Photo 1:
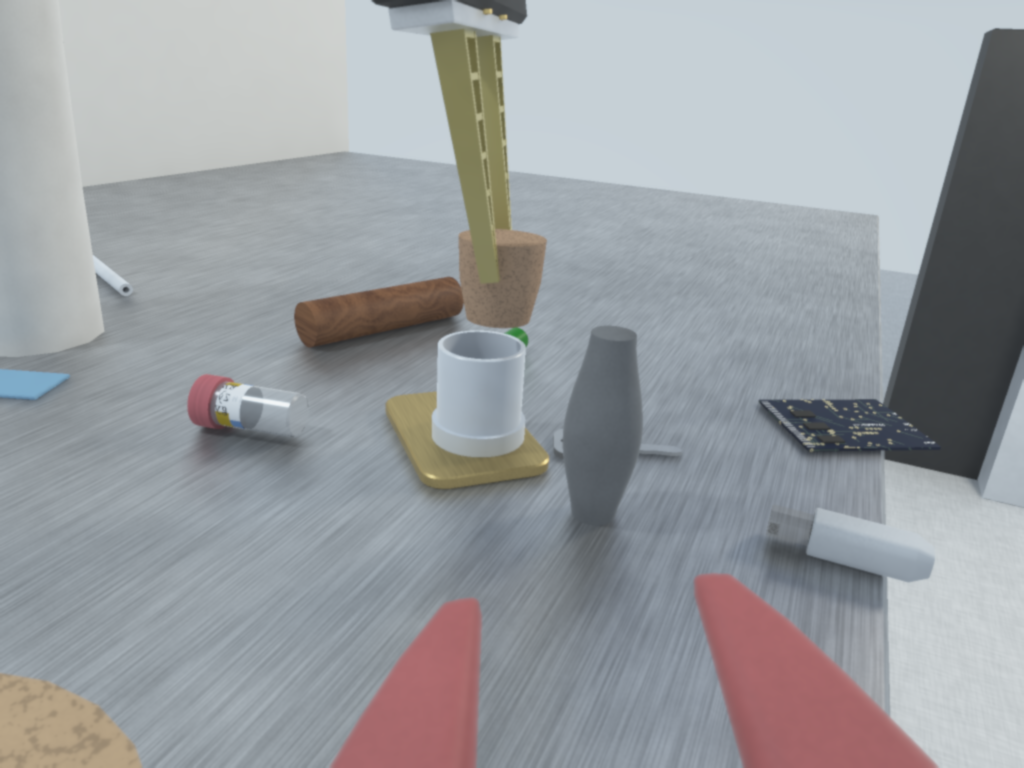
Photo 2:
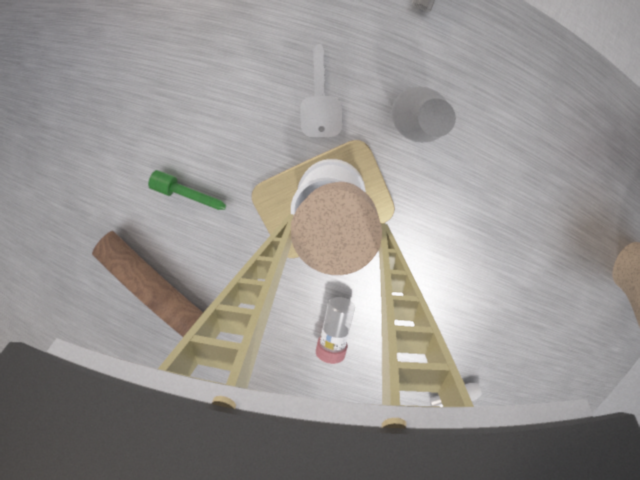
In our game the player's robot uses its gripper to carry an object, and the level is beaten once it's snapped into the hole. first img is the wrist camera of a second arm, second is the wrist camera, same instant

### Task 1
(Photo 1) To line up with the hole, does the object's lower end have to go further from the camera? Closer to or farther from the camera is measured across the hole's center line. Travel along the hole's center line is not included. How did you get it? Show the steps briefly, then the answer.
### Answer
Photo 1: leading end at (498, 318), hole at (482, 344)
Photo 2: leading end at (342, 208), hole at (326, 212)
Let g be the gap along the axis, d the offset away from photo 1's camera, and s the offset to the right in photo 1
s ≈ 6.2 mm
In photo 1 it looks 11.0 mm out along the axis: 0.94 g + 0.35 d = 11.0
In photo 2 it looks 6.5 mm across the axis (right is positive): -0.95 d - 0.32 s = 6.5
Solving: g = 15.0 mm, d = -8.9 mm
=> Yes

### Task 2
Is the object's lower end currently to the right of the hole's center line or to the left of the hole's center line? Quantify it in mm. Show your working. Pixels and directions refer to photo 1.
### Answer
Leading end at (498, 318), hole at (482, 344)
Gap along the axis ≈ 15.1 mm
Pushed straight in, it lands at (496, 353)
Its miss has a component of 14.6 px to the right
Scale that way ≈ 2.37 px/mm
Offset = 14.6 / 2.37 = 6.2 mm
=> Right, 6.2 mm
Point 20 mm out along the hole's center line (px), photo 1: (484, 299)
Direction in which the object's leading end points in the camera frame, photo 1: [-0.06, 0.93, 0.37]
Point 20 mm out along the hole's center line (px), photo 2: (323, 225)
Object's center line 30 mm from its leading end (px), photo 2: (336, 231)
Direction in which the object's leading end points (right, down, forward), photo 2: [0.13, -0.37, 0.92]
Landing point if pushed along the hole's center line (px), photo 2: (343, 200)

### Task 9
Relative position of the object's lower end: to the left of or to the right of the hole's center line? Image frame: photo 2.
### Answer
Right

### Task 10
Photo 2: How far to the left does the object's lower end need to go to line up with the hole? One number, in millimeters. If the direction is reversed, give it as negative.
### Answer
7.0
